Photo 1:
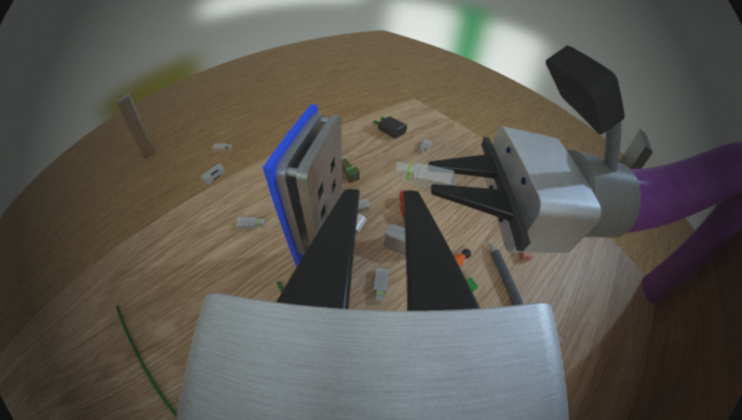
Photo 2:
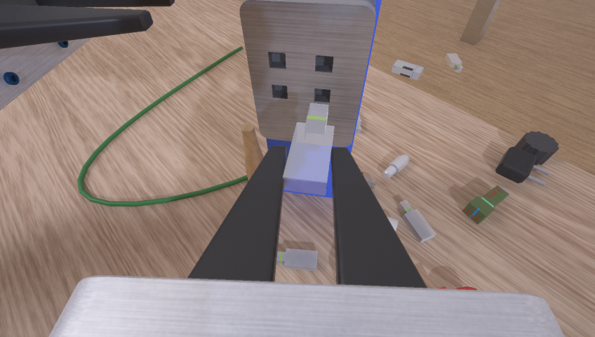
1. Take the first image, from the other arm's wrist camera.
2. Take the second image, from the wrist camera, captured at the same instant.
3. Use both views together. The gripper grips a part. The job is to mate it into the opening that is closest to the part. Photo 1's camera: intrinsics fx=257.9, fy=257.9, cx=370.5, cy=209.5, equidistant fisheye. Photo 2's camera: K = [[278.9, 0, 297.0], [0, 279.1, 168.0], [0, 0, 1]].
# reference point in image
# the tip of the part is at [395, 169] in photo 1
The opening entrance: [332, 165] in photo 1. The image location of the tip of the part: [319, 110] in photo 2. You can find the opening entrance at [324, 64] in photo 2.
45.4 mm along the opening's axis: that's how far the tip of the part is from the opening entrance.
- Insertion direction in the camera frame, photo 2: [0.17, -0.77, 0.61]
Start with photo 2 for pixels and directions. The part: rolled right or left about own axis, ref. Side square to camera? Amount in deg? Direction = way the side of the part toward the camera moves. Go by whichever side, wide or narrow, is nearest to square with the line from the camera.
Left, 6°
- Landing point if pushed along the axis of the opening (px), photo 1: [333, 159]
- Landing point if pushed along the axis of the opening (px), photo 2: [329, 57]
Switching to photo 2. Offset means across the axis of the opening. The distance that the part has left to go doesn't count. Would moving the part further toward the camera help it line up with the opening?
No
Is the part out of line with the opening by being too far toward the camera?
Yes
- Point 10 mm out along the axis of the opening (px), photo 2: [322, 74]
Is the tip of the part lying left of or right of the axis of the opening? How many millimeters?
Right, 2 mm
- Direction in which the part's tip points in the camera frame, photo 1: [-0.98, -0.20, 0.07]
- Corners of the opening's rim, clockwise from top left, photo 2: [316, 55], [333, 57], [331, 72], [315, 71]
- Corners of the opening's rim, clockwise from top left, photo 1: [334, 156], [334, 166], [331, 174], [330, 164]
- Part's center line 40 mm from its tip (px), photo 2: [305, 181]
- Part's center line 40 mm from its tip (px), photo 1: [449, 181]
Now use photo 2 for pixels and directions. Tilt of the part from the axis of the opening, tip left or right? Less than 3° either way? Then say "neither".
neither
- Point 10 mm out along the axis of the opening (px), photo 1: [345, 167]
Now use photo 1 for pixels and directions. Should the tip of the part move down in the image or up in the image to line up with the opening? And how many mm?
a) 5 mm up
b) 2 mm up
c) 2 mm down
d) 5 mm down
d
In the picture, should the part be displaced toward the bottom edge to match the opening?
Yes
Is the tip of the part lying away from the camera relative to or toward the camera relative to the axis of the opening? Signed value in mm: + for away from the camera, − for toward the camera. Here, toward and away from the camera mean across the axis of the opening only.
-1
